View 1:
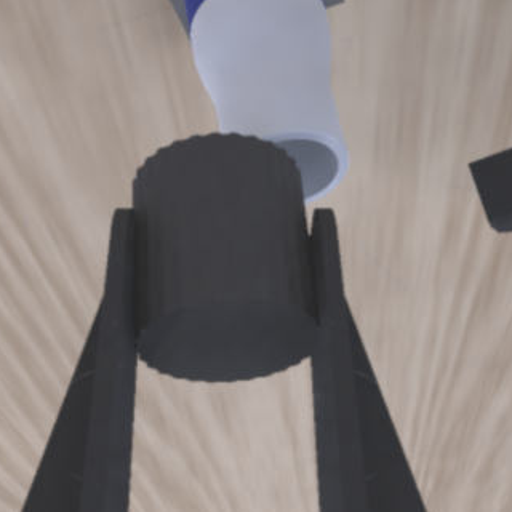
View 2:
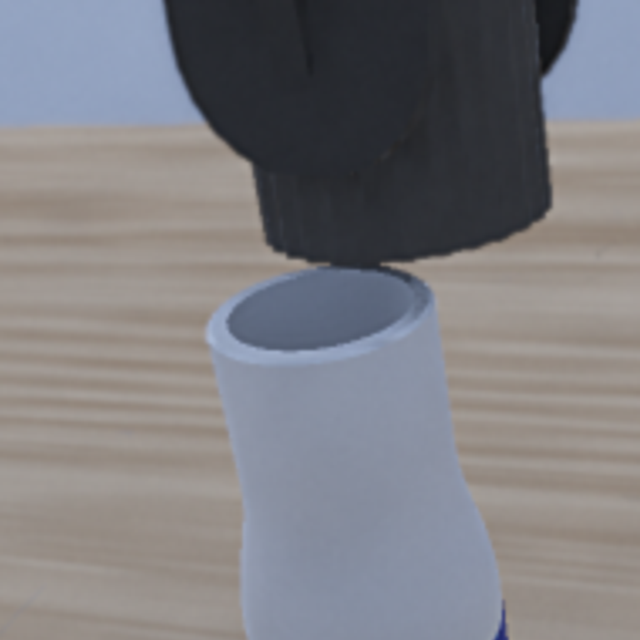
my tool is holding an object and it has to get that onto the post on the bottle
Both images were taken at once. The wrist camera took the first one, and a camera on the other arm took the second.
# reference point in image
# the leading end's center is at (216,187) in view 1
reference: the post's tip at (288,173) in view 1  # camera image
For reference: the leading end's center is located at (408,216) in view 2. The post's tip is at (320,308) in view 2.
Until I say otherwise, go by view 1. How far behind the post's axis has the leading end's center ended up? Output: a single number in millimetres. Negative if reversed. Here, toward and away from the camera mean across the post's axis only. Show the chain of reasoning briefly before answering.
View 1: leading end at (216,187), post at (288,173)
View 2: leading end at (408,216), post at (320,308)
Let g be the gap along the axis, d the offset away from view 1's camera, and s the offset to the right in view 1
s ≈ -11.8 mm
In view 1 it looks -0.3 mm out along the axis: 0.79 g + 0.62 d + 0.03 s = -0.3
In view 2 it looks 9.5 mm across the axis (right is positive): -0.9 d - 0.44 s = 9.5
Solving: g = 3.8 mm, d = -4.8 mm
Final answer: -4.8
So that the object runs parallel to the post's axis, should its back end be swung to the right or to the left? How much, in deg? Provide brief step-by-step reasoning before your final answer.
Leading end at (216,187)
20 mm back along its center line: (225,297)
If it were straight, that would be at (233,294)
The difference has a component of 8.7 px to the left
At about 6.83 px/mm, that's 8.7 / 6.83 = 1.3 mm
Its back end leans asin(1.3 / 20) = 4° that way, so its leading end points to the right
Final answer: 4° right
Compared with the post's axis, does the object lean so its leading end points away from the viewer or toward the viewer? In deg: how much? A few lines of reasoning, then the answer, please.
If it were straight, the object would be seen about 52° from end-on
It's seen about 54° from end-on
Its back end leans 54 - 52 = 2° away from the viewer, so its leading end points toward the viewer
Final answer: 2° toward
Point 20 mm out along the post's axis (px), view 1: (310,274)
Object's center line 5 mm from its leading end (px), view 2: (401,163)
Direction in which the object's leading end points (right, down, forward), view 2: [0.12, 0.90, 0.42]
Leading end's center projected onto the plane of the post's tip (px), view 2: (414,255)
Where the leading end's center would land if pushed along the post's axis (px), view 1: (214,168)
